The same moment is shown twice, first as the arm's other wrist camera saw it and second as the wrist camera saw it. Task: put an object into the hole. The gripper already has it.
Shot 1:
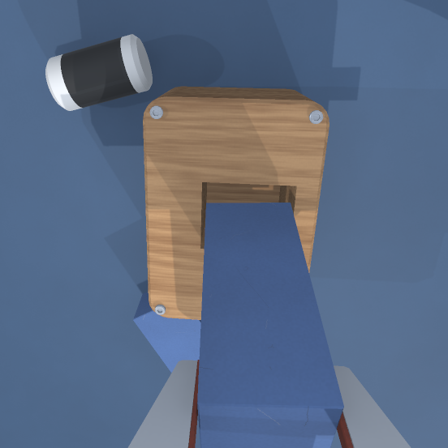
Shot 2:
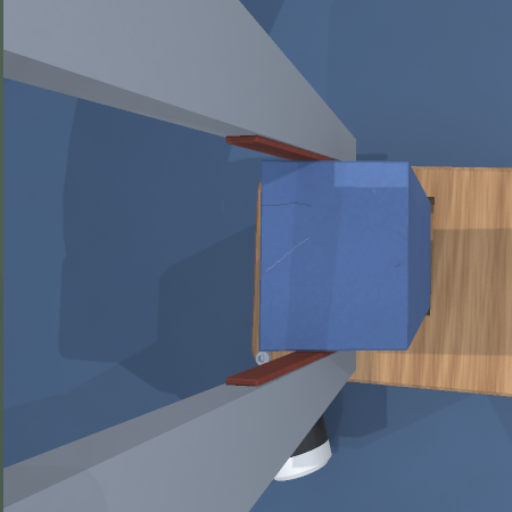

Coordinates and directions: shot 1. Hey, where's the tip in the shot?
(246, 227)
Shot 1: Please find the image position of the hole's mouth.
(246, 218)
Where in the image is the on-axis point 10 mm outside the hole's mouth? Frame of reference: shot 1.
(247, 229)
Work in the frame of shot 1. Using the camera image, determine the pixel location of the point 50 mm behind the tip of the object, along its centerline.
(257, 335)
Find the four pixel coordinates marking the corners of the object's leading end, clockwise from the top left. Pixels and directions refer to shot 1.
(206, 202), (290, 202), (284, 250), (207, 250)
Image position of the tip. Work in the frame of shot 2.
(390, 254)
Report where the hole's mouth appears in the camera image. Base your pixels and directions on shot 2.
(387, 254)
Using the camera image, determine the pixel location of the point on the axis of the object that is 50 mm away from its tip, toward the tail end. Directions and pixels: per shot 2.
(362, 255)
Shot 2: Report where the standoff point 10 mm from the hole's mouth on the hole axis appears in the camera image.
(374, 255)
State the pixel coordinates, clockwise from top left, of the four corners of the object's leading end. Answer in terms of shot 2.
(351, 202), (430, 203), (430, 306), (350, 306)
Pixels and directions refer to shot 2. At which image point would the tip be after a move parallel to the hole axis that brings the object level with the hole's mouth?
(394, 254)
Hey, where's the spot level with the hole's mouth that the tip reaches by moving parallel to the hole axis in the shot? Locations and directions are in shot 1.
(246, 224)
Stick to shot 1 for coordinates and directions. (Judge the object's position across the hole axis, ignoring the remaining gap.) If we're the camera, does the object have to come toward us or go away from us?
toward us
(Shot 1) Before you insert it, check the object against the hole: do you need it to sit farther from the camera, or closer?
Closer
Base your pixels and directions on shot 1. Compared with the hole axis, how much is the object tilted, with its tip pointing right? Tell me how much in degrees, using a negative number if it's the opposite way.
0
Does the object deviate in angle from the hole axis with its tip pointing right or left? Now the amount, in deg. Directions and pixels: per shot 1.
0 degrees
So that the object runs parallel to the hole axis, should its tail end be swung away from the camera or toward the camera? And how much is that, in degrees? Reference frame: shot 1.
toward, 14 degrees
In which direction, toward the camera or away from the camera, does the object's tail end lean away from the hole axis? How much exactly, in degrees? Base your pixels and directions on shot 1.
away, 14 degrees
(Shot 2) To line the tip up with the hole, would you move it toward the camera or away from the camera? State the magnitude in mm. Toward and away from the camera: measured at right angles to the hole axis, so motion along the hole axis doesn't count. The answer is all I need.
away, 2.3 mm
